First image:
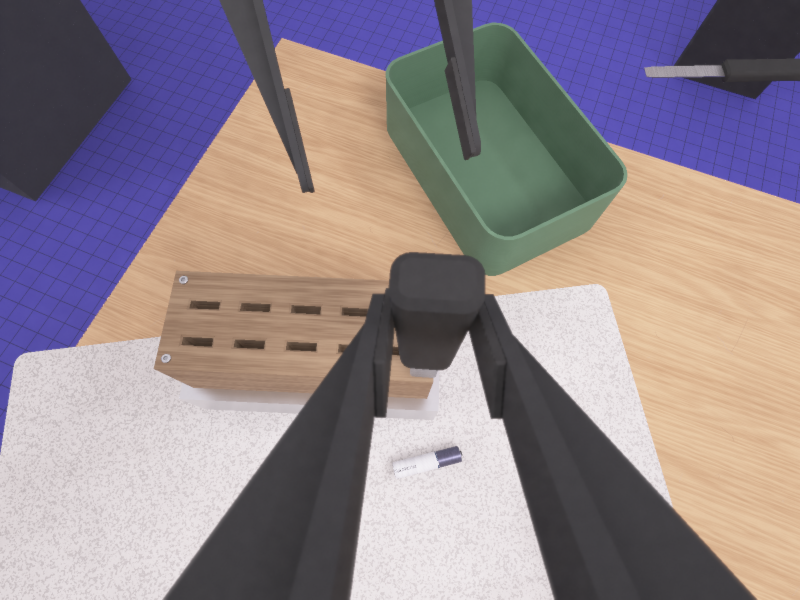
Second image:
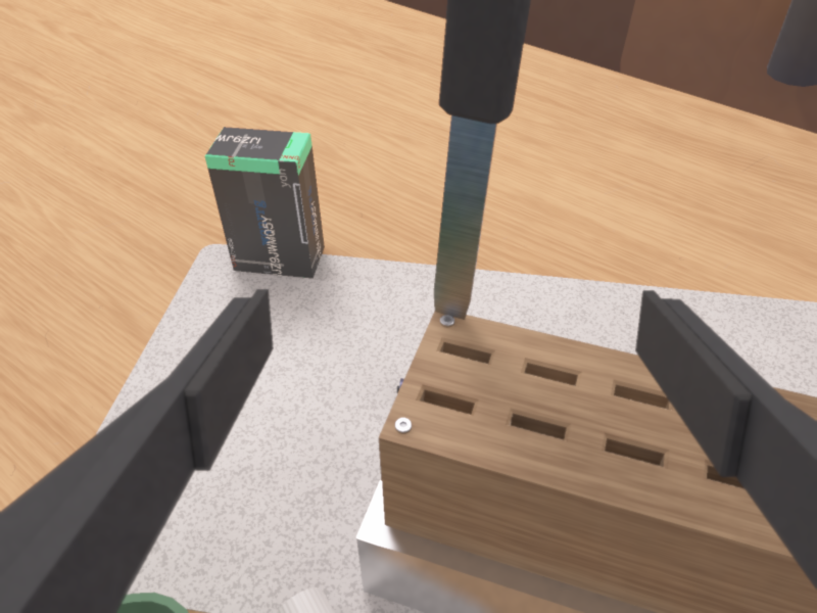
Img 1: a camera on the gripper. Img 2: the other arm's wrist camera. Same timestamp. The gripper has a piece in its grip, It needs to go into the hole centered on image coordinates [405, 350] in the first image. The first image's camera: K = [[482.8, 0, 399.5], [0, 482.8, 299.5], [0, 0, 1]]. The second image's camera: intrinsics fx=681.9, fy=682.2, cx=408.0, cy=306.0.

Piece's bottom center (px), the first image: (422, 376)
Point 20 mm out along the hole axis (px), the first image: (406, 340)
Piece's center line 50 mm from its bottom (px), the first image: (425, 361)
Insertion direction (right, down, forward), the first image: [-0.01, 0.36, 0.93]
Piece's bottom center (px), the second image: (449, 315)
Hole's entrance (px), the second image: (465, 350)
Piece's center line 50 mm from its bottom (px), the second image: (466, 181)
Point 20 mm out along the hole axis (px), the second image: (469, 305)
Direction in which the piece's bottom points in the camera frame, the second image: [-0.05, 0.76, 0.65]
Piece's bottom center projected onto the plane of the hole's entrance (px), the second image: (449, 315)
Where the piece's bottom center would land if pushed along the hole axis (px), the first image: (422, 376)

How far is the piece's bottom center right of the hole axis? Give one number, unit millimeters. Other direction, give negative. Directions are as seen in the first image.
+8

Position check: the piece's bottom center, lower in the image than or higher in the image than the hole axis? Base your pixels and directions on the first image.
Lower

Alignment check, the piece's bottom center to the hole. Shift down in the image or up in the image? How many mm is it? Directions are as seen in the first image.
Up, 13 mm

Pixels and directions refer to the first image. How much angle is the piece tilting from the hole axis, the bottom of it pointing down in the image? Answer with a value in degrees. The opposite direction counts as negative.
-5

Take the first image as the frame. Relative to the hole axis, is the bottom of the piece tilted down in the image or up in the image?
Up

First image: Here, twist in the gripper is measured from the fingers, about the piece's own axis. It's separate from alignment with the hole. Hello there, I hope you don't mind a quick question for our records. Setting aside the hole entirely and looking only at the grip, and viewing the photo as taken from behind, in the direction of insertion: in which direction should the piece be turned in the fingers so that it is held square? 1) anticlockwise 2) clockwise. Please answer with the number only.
1

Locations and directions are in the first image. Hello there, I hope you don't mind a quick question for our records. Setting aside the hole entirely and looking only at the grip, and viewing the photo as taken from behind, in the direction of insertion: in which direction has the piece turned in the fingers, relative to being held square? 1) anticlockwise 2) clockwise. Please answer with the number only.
2

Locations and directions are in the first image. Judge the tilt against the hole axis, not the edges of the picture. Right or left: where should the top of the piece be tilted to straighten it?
right

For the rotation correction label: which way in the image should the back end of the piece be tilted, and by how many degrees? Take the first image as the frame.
Right, 2°

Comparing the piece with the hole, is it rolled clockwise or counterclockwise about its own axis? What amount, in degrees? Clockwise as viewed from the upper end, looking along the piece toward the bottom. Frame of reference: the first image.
Clockwise, 2 degrees

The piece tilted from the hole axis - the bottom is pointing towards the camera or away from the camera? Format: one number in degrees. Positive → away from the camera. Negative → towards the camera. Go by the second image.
-5

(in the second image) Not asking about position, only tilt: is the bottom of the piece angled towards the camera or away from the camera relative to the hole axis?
Towards
